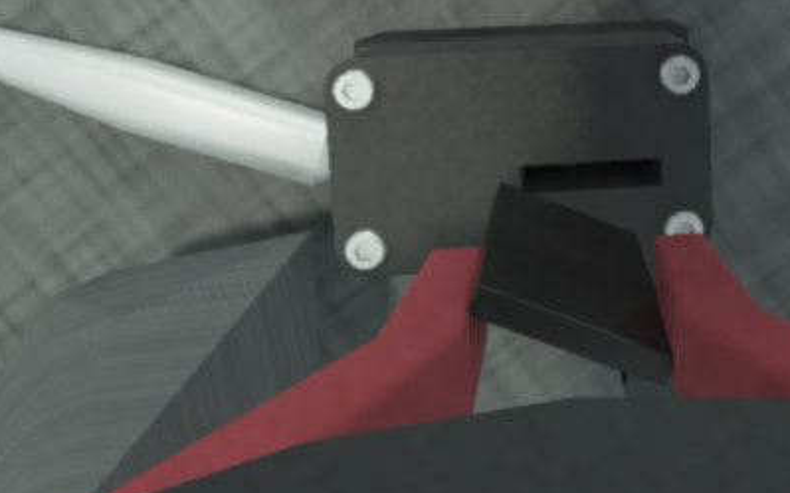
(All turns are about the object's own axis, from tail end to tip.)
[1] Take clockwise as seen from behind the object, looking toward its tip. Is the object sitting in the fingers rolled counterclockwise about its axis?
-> no

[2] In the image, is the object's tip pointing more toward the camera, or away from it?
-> away

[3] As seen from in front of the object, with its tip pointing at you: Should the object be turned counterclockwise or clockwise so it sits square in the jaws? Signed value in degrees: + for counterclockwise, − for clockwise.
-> -25.3

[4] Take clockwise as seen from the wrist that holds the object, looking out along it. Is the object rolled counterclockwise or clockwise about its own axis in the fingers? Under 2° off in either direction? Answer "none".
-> clockwise

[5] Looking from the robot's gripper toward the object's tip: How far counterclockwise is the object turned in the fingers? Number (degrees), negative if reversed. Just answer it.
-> -25.3
